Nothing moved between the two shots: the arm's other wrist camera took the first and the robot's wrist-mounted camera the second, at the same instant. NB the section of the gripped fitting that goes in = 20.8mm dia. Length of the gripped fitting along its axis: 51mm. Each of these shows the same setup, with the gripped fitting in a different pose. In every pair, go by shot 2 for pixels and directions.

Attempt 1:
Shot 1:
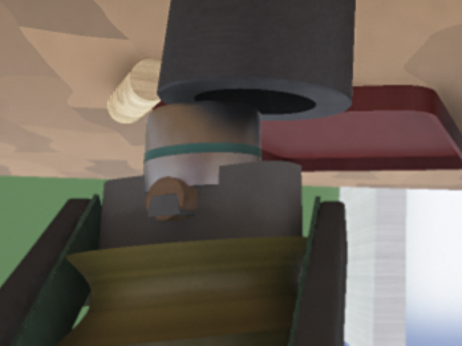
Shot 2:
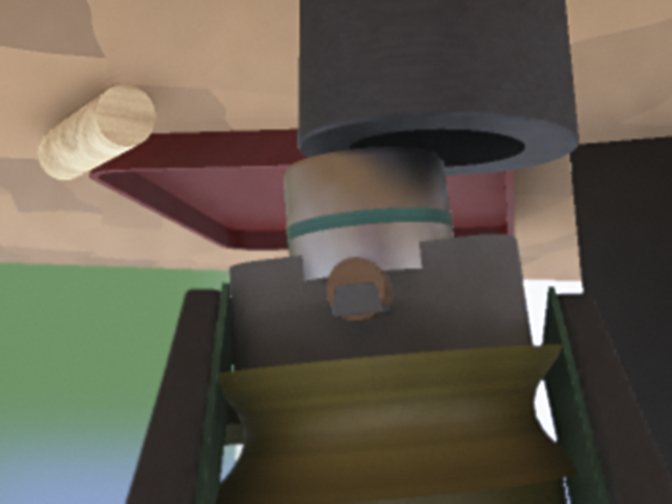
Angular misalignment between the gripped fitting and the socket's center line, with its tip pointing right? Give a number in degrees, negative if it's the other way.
-5
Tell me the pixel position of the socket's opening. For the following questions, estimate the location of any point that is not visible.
[436, 149]
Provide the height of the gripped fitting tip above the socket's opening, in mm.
2.0 mm

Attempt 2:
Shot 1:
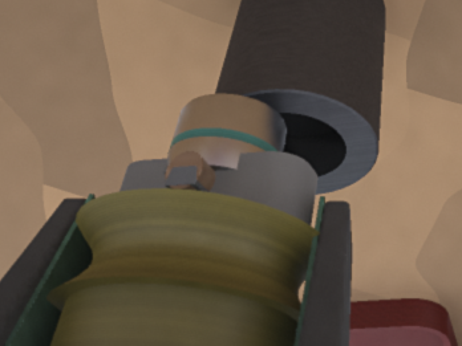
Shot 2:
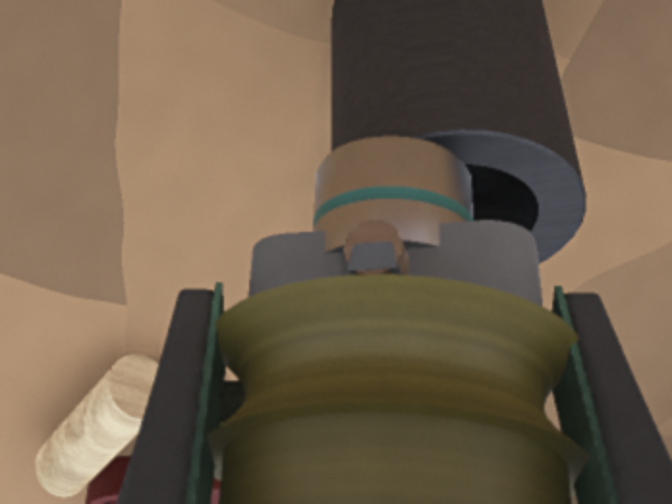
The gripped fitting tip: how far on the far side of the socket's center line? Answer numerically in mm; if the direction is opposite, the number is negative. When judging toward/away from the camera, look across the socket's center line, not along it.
-12.1
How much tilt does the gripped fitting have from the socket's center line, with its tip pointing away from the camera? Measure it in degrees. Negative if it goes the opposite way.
-8
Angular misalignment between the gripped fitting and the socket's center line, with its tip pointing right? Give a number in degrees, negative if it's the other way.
+3
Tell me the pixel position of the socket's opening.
[458, 214]
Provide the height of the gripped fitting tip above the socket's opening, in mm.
1.7 mm

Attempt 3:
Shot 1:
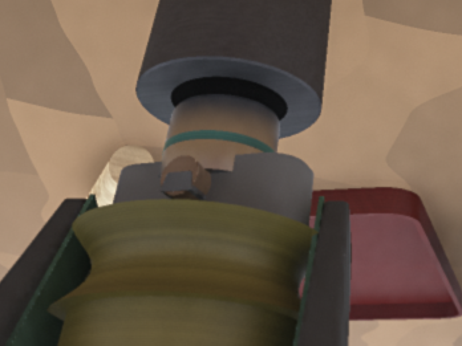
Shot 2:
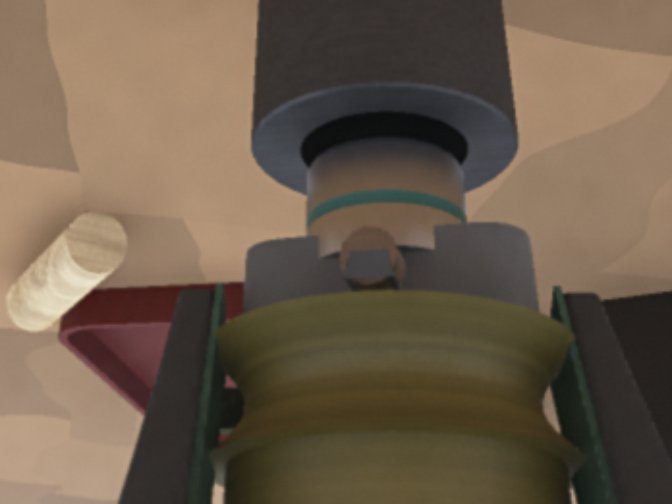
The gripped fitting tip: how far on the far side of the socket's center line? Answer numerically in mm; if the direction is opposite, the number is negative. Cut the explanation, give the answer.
0.0
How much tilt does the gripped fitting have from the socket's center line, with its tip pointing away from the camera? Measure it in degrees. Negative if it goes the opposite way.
0
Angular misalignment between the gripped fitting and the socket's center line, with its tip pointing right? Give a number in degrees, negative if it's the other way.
0
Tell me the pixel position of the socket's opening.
[383, 152]
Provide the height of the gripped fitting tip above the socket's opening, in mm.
2.8 mm

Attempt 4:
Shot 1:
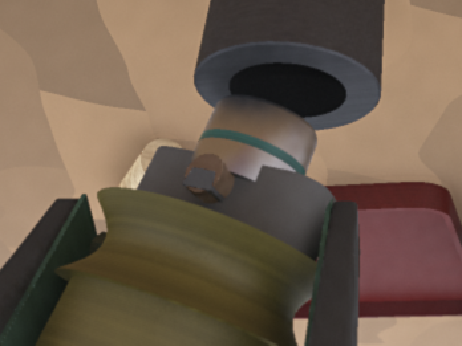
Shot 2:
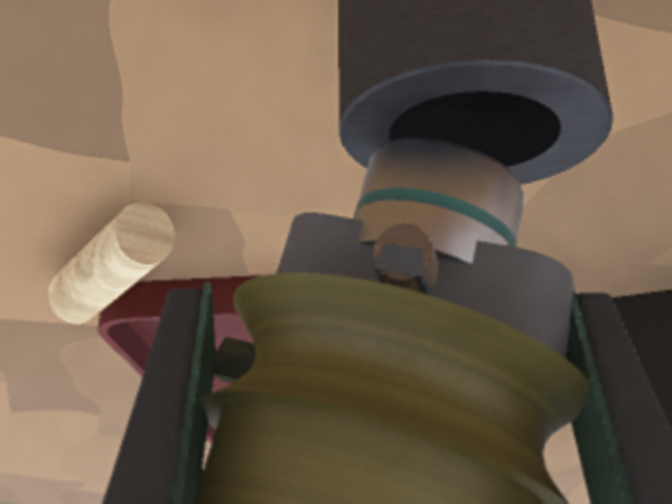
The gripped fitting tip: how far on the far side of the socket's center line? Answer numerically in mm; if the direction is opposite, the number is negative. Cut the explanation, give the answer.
+2.6
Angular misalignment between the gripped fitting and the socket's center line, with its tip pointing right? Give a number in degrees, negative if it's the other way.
+15
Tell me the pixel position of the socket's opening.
[474, 134]
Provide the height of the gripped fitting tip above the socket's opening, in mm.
4.6 mm

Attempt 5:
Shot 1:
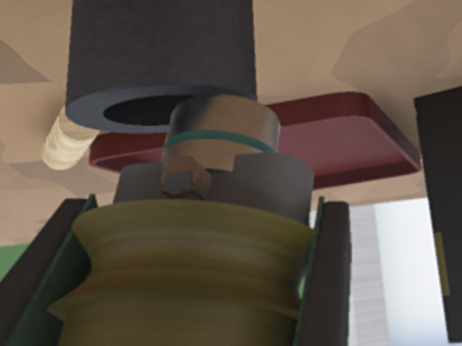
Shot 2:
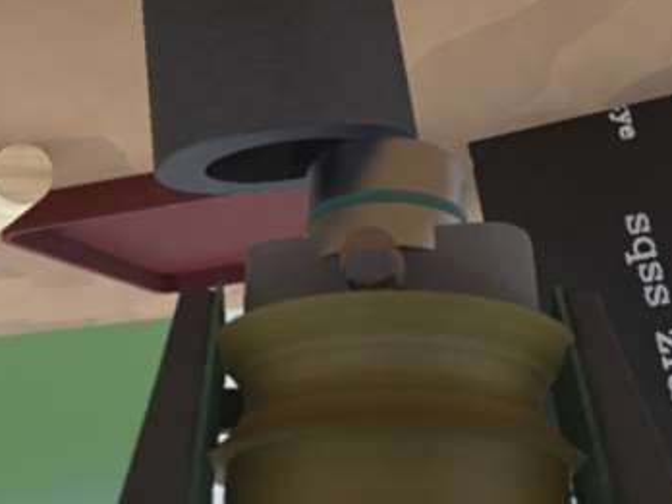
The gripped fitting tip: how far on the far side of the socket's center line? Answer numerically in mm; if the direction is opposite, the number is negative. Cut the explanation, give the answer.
-1.0
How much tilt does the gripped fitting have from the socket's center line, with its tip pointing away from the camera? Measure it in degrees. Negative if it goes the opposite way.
+13
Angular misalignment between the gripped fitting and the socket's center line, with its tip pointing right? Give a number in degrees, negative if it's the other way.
+8
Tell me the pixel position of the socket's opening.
[287, 161]
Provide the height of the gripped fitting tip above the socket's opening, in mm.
3.4 mm
